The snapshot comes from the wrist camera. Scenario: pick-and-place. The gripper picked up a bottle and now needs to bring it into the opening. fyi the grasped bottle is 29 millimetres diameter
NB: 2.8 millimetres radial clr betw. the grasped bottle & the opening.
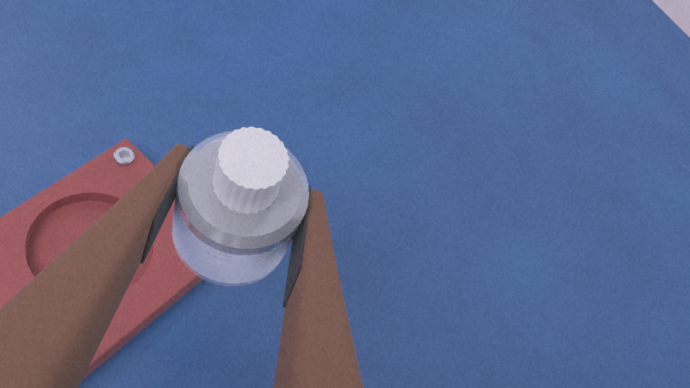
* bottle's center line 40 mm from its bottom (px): [253, 160]
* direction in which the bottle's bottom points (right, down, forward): [-0.26, 0.43, 0.87]
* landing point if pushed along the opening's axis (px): [213, 285]
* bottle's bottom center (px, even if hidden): [230, 234]
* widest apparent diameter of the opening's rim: 129 px
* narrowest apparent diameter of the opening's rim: 108 px
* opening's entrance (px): [91, 244]
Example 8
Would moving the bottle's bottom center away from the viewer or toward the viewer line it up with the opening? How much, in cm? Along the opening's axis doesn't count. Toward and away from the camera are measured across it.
away, 0.82 cm
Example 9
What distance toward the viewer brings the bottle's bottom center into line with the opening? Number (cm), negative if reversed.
-0.82
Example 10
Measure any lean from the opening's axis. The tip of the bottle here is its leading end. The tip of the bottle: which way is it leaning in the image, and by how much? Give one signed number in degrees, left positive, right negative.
-2°
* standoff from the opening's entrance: 3.26 cm
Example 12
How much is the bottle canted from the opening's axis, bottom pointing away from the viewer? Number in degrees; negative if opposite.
5
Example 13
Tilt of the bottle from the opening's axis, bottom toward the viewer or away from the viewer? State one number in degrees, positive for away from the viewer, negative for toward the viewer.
5
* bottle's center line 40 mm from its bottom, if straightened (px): [260, 146]
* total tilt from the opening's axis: 6°
